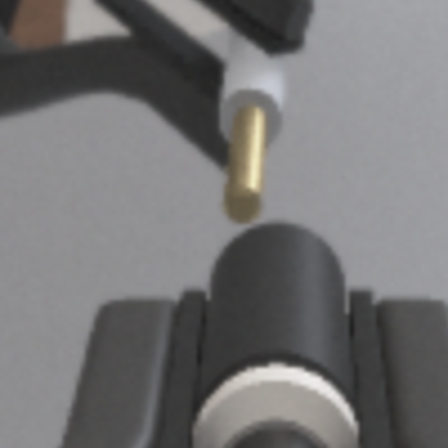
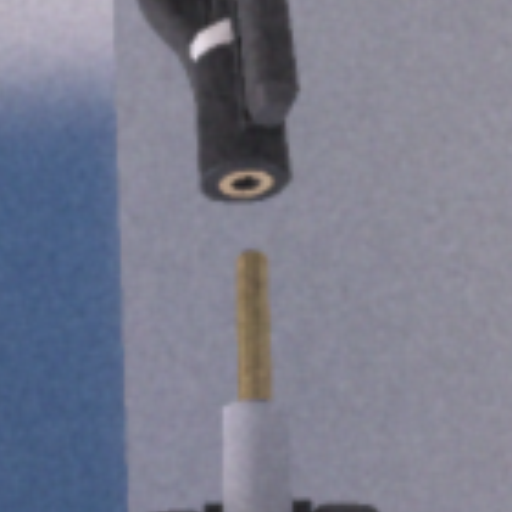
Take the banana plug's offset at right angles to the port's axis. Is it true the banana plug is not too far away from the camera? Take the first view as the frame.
Yes
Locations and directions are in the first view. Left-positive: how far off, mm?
4 mm
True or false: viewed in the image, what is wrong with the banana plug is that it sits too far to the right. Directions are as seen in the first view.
False
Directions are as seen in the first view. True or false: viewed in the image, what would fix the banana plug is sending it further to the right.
True
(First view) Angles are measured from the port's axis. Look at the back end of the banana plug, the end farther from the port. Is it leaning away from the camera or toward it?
Toward it
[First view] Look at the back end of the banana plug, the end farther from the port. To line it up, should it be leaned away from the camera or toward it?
Away
